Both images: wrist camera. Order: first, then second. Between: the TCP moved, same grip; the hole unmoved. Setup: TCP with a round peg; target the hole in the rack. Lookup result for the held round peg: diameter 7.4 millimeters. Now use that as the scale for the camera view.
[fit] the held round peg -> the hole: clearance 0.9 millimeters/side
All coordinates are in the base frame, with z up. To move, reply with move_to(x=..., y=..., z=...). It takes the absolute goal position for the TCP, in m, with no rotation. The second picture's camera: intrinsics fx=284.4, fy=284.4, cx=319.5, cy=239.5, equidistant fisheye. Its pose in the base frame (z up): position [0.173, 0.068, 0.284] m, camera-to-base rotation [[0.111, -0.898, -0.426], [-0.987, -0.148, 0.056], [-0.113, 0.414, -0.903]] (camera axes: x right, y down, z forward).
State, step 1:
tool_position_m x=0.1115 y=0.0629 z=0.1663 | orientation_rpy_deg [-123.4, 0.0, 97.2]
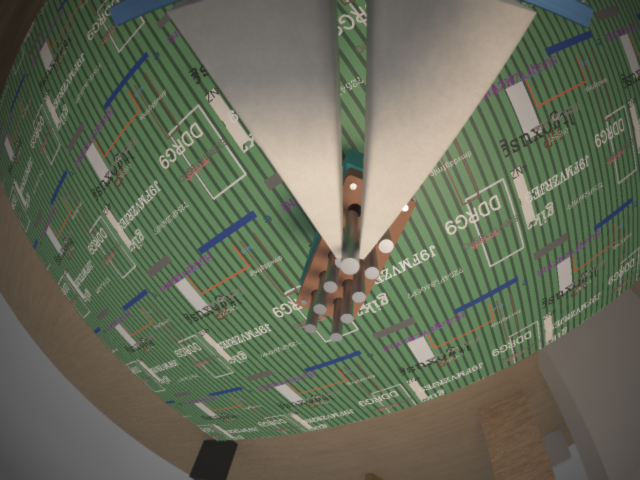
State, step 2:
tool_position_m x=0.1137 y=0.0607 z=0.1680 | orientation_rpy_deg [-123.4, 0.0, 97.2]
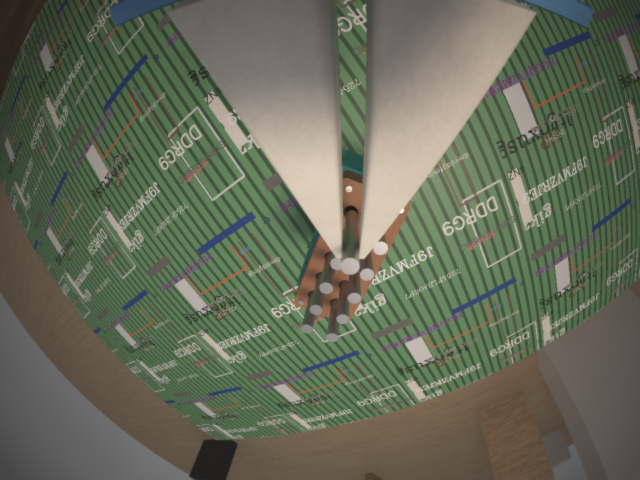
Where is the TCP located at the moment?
x=0.1137 y=0.0607 z=0.1680
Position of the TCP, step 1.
x=0.1115 y=0.0629 z=0.1663
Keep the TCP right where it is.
move_to(x=0.1137, y=0.0607, z=0.1680)
